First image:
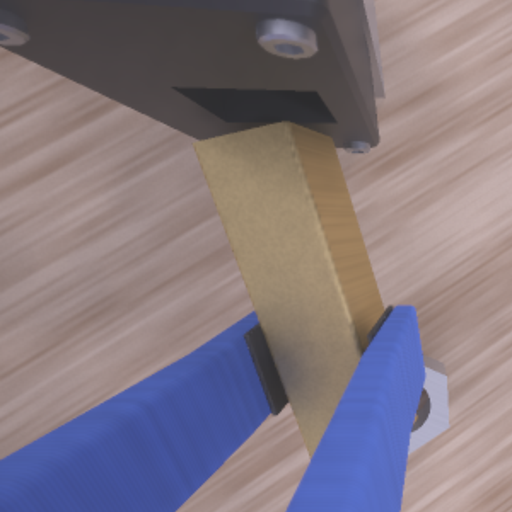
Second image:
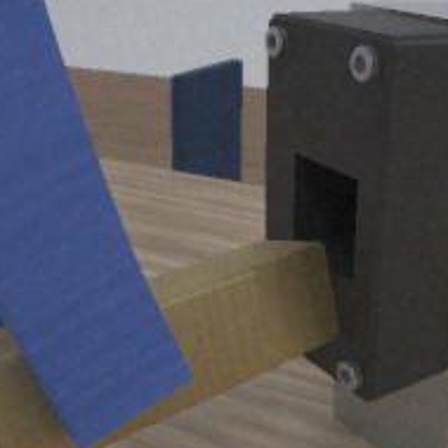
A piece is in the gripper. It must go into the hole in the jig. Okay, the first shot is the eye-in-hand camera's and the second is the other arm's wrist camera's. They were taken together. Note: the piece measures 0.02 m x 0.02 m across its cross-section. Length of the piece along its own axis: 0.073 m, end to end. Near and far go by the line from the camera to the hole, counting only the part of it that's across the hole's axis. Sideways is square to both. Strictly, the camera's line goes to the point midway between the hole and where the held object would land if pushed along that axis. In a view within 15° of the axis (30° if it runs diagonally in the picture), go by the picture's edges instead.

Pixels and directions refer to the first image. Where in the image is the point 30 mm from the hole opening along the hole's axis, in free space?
(294, 273)

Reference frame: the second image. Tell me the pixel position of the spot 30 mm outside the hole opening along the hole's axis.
(185, 247)

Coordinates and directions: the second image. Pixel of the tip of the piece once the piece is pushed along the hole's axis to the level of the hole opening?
(306, 285)

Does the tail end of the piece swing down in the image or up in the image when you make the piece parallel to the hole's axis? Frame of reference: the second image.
up

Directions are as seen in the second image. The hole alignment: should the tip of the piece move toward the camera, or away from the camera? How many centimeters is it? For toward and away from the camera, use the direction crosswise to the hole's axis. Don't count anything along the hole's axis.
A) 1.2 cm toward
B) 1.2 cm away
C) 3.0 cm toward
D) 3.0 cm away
A

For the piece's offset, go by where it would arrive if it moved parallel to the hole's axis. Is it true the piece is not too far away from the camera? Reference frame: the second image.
No

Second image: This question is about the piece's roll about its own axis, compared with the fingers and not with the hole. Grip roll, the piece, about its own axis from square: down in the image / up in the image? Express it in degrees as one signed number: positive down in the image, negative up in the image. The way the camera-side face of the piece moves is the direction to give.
0

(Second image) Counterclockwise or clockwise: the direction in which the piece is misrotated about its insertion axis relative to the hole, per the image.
counterclockwise

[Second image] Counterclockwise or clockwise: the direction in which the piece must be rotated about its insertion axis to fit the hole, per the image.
clockwise

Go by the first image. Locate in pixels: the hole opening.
(267, 107)

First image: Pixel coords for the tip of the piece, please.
(268, 140)

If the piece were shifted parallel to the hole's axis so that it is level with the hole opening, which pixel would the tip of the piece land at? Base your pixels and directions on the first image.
(266, 130)

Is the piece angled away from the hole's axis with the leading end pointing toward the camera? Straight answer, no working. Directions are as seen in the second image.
no

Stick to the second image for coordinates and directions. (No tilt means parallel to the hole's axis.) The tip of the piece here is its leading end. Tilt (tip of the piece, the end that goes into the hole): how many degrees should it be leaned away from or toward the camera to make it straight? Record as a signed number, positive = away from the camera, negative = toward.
-8°

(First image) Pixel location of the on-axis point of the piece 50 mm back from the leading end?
(341, 356)

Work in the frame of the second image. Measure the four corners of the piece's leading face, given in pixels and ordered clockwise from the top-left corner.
(259, 239), (323, 242), (341, 338), (276, 328)

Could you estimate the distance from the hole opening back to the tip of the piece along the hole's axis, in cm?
0.2 cm

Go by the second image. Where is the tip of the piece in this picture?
(298, 287)

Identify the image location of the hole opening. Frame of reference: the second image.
(323, 215)
